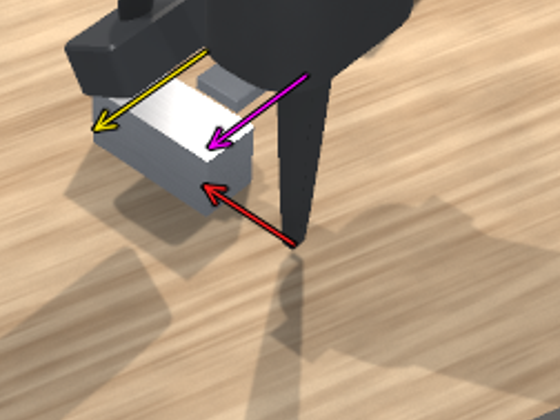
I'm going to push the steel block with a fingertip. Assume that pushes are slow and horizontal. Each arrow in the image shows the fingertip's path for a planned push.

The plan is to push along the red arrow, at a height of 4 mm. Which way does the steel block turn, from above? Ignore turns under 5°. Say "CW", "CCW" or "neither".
neither
